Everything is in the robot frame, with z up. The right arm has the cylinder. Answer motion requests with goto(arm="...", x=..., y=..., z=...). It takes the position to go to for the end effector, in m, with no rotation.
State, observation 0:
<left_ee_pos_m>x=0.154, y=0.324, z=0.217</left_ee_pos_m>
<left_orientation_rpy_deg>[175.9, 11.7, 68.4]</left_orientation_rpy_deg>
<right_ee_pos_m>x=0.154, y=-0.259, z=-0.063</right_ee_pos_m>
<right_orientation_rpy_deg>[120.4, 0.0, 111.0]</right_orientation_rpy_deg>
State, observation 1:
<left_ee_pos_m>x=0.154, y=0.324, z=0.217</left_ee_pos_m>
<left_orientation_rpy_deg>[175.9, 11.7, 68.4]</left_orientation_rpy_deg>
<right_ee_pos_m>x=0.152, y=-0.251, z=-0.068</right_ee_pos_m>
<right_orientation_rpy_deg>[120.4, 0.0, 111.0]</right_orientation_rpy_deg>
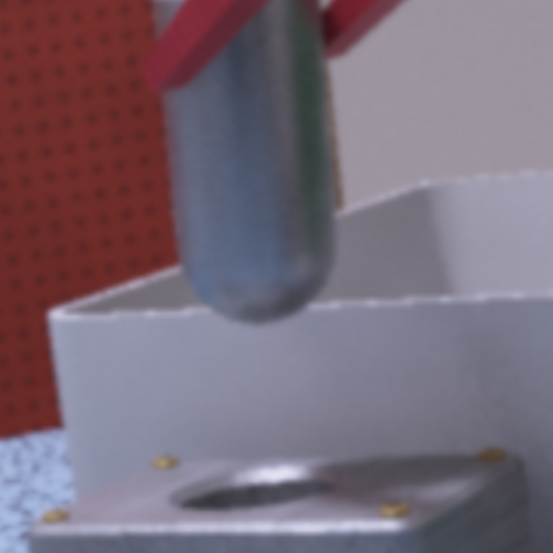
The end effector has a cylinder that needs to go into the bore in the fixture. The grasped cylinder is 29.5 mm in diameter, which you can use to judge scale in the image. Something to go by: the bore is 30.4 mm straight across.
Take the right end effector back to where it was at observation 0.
goto(arm="right", x=0.154, y=-0.259, z=-0.063)

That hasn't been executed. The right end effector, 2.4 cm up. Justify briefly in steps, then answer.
Now at x=0.152, y=-0.251, z=-0.068
Move by x=0.000, y=0.000, z=0.024
x: 0.152 + 0.000 = 0.152
y: -0.251 + 0.000 = -0.251
z: -0.068 + 0.024 = -0.044
So: goto(arm="right", x=0.152, y=-0.251, z=-0.044)
